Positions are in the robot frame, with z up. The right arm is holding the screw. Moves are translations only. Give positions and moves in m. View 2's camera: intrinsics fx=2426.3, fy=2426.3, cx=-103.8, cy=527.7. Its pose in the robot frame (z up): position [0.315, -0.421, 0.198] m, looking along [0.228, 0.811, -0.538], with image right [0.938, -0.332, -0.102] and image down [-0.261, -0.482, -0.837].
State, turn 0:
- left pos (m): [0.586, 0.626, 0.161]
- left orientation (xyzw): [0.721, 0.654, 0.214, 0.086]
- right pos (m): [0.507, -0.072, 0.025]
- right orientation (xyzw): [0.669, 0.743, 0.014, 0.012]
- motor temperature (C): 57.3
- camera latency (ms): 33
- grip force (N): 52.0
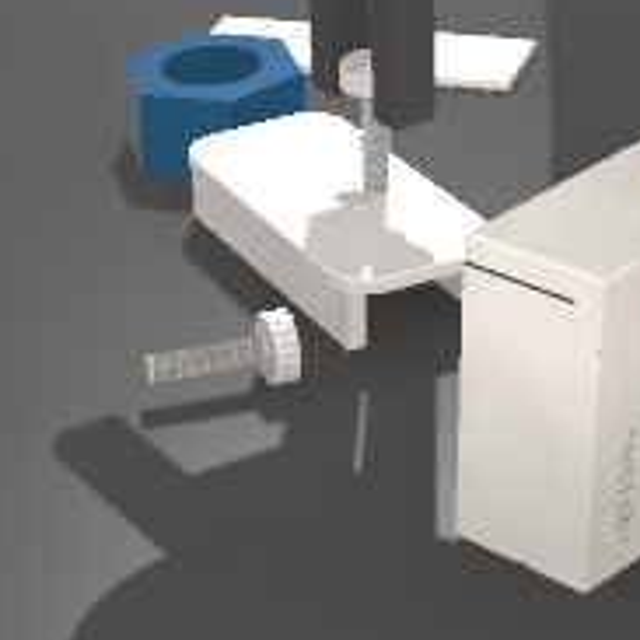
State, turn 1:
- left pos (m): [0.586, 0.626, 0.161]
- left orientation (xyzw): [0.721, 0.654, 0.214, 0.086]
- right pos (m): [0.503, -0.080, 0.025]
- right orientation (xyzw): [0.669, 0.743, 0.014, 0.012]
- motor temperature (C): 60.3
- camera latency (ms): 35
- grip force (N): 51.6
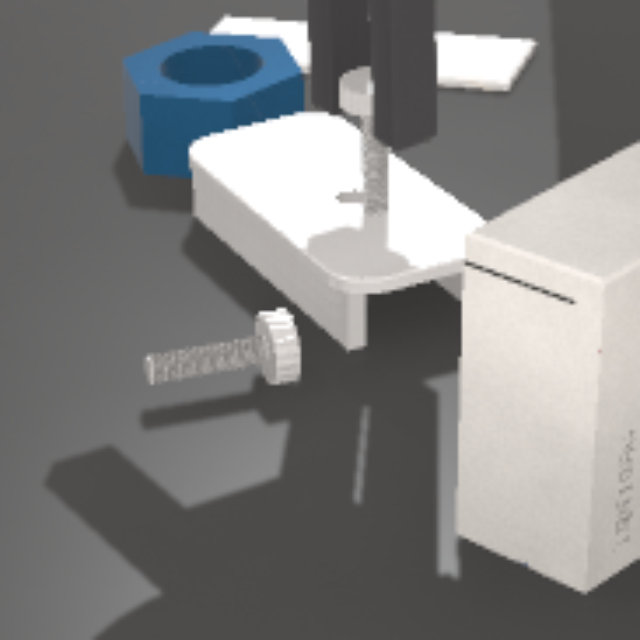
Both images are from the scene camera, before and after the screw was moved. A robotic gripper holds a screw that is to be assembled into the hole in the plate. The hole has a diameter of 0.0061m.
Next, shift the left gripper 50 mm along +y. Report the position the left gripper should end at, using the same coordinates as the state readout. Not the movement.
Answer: [0.586, 0.676, 0.161]
